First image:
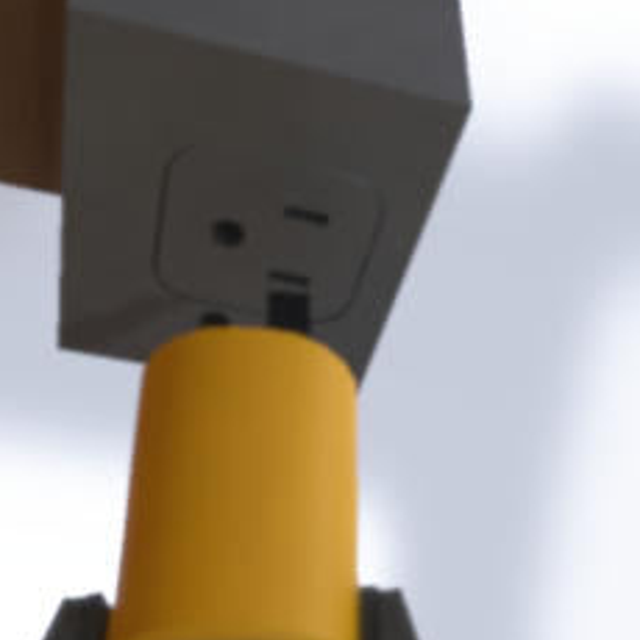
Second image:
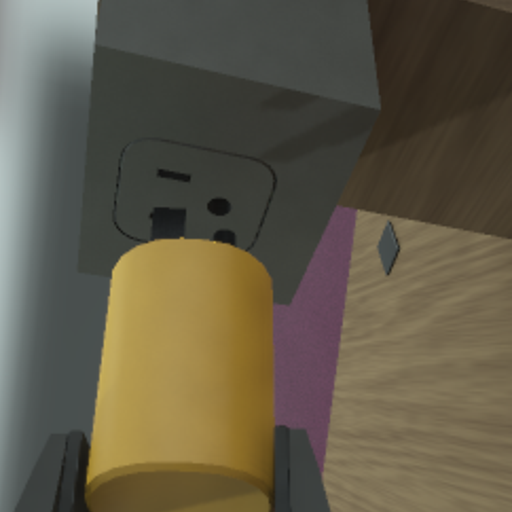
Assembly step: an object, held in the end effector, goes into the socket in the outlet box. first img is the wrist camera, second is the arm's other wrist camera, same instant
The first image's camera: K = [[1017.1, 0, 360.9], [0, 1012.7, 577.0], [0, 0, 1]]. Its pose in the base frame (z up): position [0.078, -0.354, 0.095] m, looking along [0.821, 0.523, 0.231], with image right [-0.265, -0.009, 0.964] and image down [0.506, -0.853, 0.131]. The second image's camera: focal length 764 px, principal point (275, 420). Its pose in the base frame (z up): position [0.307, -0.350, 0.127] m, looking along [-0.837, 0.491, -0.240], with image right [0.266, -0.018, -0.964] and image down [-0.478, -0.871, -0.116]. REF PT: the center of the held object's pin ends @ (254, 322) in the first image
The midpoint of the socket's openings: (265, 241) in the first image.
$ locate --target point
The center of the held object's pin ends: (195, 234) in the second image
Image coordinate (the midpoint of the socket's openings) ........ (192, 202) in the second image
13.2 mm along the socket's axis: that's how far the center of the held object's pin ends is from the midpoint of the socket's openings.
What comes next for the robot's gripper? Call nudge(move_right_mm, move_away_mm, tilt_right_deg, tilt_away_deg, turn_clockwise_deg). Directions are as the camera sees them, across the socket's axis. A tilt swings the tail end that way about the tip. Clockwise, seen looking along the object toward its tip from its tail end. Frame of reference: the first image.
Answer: nudge(0.9, -4.3, 0, -1, 10)
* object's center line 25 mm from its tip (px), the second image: (190, 332)
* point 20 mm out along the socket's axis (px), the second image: (189, 273)
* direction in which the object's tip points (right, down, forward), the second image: [-0.01, -0.86, 0.51]
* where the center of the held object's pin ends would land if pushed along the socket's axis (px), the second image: (198, 187)
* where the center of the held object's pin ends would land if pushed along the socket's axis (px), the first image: (257, 262)

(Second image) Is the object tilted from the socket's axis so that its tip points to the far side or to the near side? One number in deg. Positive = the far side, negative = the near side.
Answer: +1
